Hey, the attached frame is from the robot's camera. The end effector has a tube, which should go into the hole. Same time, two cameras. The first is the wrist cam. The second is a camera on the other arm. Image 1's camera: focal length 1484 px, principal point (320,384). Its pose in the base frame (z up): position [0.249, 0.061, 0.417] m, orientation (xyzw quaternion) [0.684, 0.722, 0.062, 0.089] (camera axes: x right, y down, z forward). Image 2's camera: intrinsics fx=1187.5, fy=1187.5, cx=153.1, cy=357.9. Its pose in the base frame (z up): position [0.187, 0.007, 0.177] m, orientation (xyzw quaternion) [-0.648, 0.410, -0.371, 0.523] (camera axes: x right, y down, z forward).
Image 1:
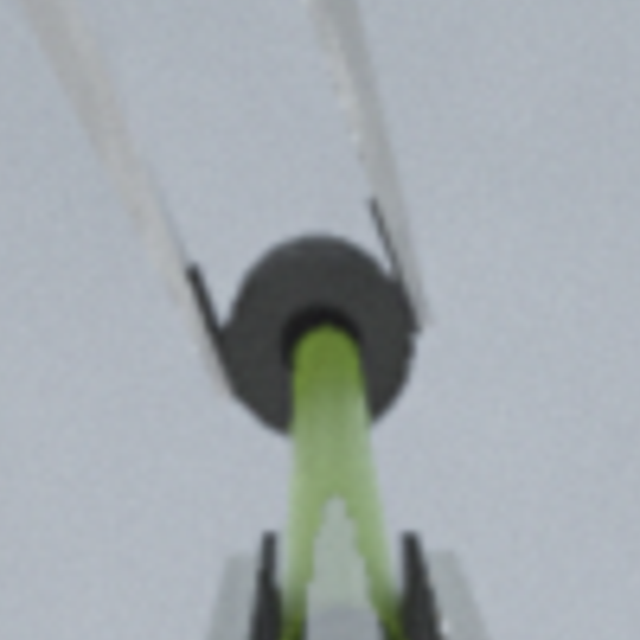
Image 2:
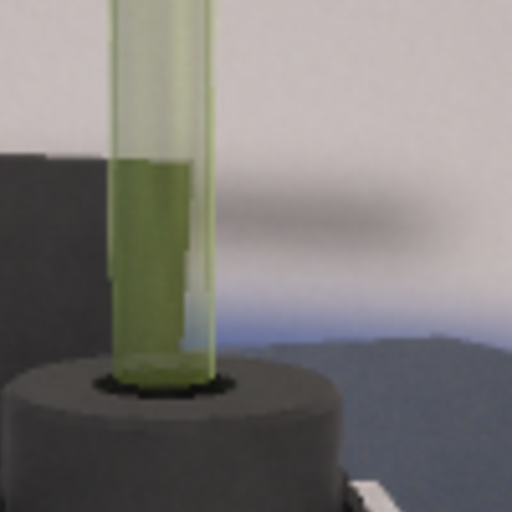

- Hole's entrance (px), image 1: (320,345)
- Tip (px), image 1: (326,359)
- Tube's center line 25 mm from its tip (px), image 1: (328,384)
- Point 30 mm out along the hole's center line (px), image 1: (321,375)
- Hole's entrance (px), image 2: (164,383)
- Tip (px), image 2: (163,375)
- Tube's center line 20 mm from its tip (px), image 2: (162,185)
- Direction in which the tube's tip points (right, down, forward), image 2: [0.00, 0.98, 0.19]
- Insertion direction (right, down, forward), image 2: [0.00, 0.98, 0.18]
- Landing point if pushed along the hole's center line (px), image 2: (163,377)
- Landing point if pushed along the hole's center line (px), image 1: (326,359)
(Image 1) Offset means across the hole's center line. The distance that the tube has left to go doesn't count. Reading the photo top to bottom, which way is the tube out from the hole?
Toward the bottom
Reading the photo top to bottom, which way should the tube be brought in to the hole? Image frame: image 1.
Toward the top
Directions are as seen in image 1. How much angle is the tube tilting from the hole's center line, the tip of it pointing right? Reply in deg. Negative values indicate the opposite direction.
0
